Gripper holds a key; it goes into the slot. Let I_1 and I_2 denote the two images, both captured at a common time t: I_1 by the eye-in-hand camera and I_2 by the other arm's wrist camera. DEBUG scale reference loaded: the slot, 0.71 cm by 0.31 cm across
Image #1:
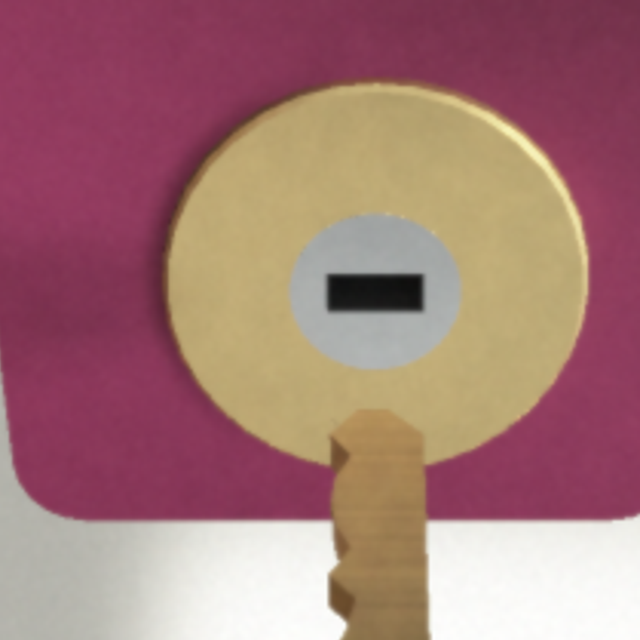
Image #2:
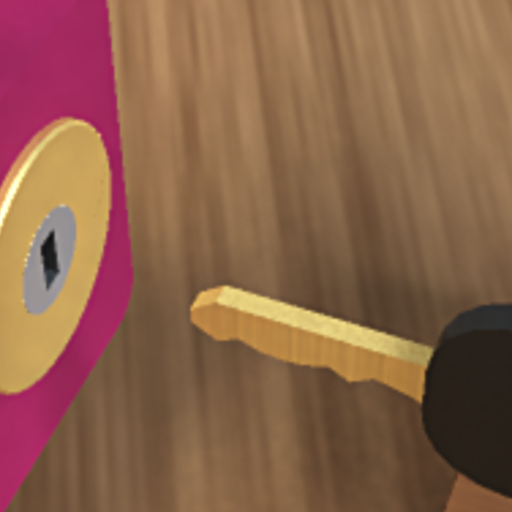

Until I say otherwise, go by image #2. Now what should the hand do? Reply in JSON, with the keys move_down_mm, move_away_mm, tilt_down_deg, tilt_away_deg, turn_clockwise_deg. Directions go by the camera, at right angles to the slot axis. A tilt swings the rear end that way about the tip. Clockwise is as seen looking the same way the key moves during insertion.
{"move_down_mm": -0.2, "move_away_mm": -0.2, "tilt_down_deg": 0, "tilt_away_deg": 0, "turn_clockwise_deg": 0}
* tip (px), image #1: [372, 425]
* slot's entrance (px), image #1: [375, 293]
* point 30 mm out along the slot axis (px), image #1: [378, 534]
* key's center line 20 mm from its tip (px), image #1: [374, 607]
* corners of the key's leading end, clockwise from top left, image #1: [358, 409], [387, 409], [387, 442], [358, 442]
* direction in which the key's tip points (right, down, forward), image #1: [0.00, -0.69, 0.72]
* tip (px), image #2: [195, 306]
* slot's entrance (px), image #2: [49, 260]
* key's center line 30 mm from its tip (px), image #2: [462, 388]
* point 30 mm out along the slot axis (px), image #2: [303, 337]
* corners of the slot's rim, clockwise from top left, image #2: [52, 227], [59, 272], [46, 291], [39, 247]
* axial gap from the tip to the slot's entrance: 18 mm
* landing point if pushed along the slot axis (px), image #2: [49, 262]
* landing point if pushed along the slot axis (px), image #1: [371, 292]
